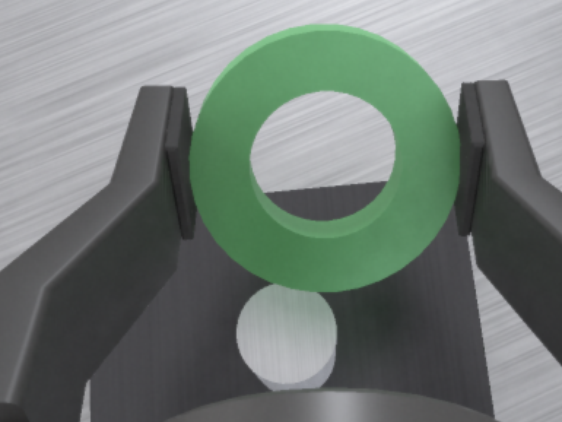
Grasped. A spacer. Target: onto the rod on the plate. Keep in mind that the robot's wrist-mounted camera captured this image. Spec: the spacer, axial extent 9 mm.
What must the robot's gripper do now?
Swing the spacer's tail end 4° left and 34° up in the image, pivoting on its leading end. Shift the spacer 7.8 mm left and 27.5 mm down in the image. Then push it straight on.
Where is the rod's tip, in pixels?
(286, 332)
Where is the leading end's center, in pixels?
(323, 152)
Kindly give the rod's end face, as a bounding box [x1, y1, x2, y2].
[236, 282, 336, 383]
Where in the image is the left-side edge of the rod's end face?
(236, 332)
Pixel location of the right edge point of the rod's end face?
(336, 331)
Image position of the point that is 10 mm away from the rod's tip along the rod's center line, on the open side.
(284, 325)
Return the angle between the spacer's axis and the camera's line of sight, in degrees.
16
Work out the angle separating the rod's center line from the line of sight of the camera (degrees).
8
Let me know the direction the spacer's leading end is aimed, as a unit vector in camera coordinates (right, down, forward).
[-0.04, -0.26, 0.97]
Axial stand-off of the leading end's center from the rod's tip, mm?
Hard to tell from nearly end-on: probably 20 to 40 mm. A look from the side would help.
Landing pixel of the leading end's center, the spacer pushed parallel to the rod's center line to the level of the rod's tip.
(324, 201)
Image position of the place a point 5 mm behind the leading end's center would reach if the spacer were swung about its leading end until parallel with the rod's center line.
(322, 143)
